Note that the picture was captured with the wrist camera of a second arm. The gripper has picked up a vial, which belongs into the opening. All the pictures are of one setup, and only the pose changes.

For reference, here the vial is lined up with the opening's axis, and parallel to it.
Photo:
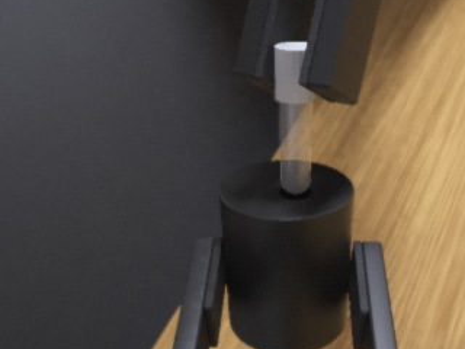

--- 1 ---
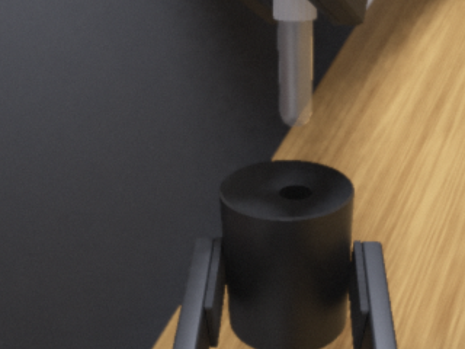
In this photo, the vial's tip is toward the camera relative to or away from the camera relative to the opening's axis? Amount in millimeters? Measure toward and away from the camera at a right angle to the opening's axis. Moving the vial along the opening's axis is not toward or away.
away, 0.1 mm
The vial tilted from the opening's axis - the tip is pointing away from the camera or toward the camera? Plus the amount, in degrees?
0°

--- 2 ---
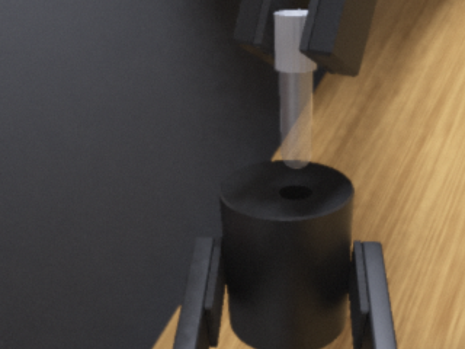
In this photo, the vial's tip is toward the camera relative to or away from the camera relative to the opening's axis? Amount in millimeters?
away, 0.1 mm
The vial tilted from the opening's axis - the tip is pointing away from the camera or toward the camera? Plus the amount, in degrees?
0°

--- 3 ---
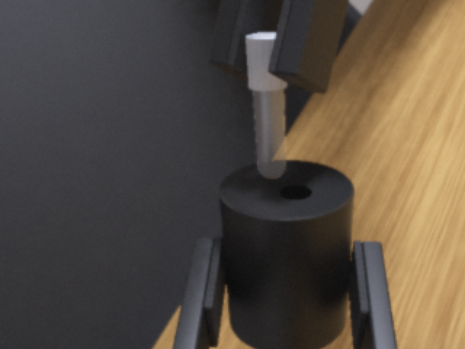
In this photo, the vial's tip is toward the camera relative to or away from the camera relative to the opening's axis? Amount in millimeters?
away, 7.5 mm
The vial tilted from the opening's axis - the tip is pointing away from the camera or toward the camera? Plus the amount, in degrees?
toward, 1°

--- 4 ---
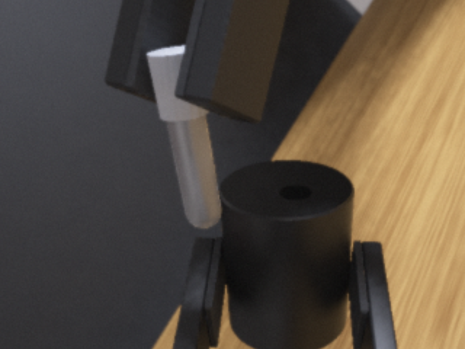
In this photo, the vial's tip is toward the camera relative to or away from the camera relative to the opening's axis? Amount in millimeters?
toward, 23.6 mm
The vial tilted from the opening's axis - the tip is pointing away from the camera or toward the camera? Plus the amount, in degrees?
toward, 2°

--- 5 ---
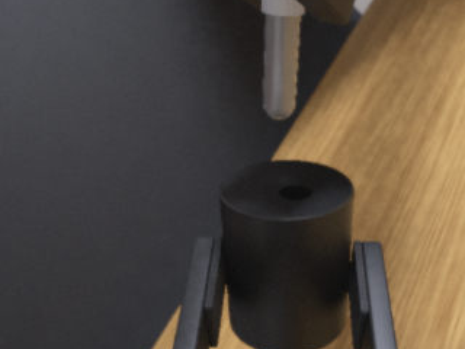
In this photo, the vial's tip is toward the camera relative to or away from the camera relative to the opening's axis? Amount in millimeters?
away, 3.2 mm
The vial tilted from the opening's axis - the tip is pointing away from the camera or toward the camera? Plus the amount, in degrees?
away, 2°

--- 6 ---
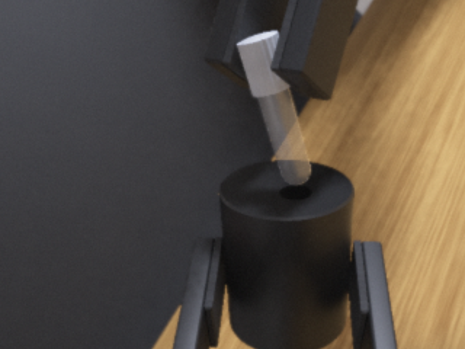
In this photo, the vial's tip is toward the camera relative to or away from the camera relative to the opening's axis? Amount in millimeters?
toward, 1.4 mm
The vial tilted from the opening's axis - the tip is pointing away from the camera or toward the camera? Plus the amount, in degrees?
toward, 1°
